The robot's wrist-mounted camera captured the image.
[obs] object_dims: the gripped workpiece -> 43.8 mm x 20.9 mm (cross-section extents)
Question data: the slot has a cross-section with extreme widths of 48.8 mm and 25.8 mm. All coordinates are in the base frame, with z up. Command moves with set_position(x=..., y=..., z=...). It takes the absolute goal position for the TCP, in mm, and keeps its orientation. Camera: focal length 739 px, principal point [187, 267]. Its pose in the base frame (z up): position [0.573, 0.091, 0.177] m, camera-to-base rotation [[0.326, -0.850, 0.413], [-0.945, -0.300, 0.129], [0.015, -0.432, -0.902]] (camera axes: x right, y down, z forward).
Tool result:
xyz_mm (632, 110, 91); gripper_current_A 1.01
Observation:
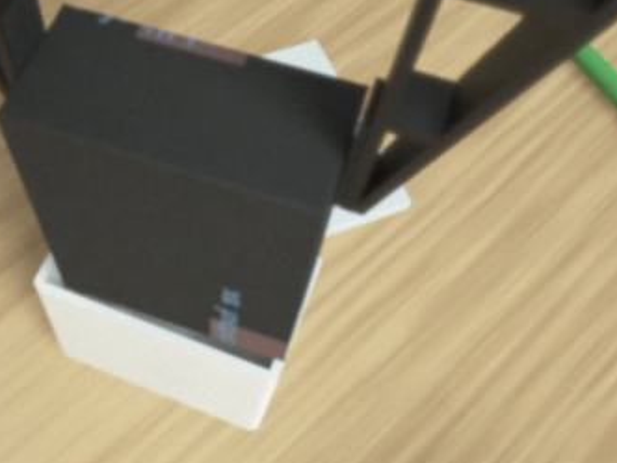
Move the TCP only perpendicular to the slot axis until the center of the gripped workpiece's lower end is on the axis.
set_position(x=636, y=114, z=91)
